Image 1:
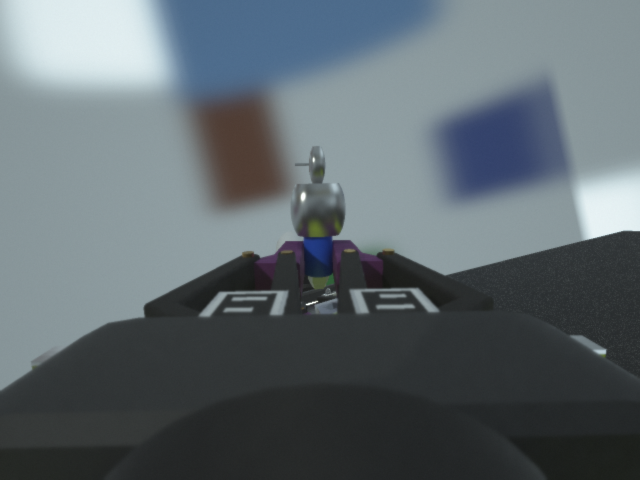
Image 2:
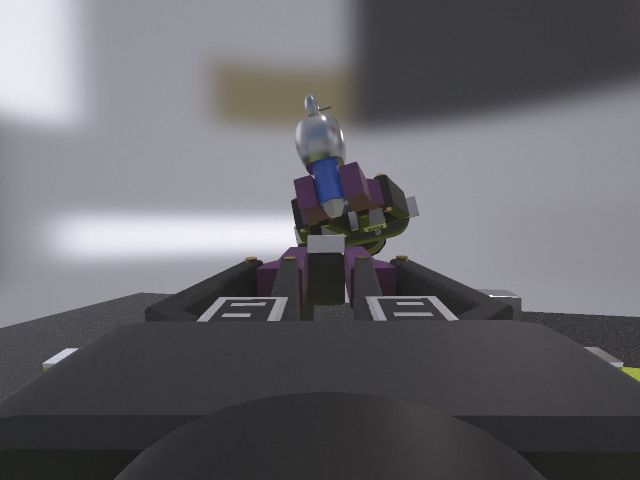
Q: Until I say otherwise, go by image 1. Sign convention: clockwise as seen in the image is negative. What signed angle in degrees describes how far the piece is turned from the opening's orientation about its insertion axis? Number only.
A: -9.2
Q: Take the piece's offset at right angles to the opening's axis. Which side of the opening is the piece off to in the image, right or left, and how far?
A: Left, 5.7 mm
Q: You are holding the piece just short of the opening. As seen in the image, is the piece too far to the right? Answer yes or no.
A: No
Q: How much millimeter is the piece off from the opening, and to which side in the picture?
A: 5.7 mm to the left
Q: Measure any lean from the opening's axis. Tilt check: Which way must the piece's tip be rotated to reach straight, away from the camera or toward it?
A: The tip must be rotated 4.9° toward the camera.
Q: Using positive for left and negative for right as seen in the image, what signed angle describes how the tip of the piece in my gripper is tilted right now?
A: 11.9°
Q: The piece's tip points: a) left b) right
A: a
